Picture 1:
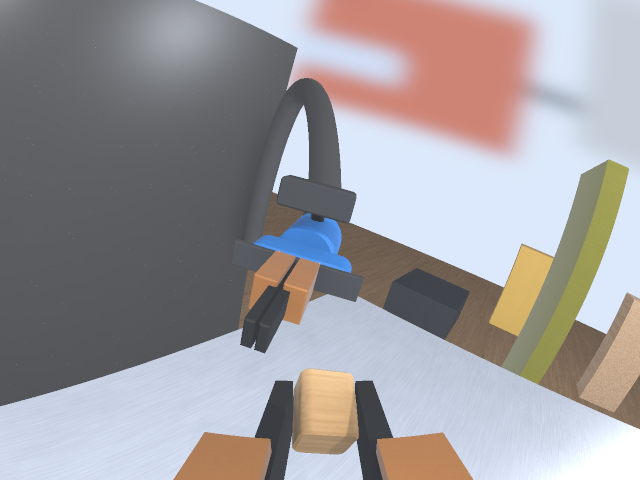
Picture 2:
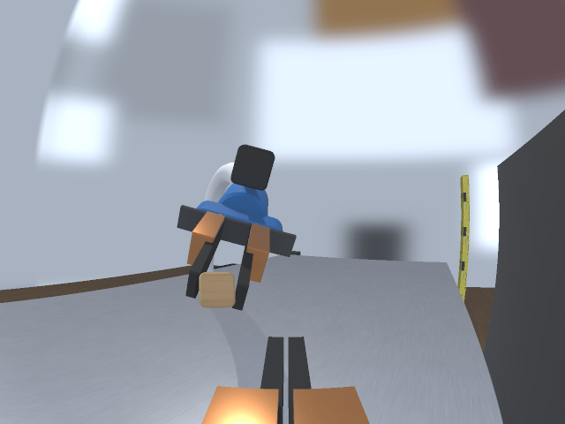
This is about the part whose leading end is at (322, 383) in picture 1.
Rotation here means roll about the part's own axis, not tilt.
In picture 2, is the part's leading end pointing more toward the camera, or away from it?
Toward

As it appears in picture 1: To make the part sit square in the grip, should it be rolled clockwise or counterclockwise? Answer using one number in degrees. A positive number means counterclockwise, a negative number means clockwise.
15.2
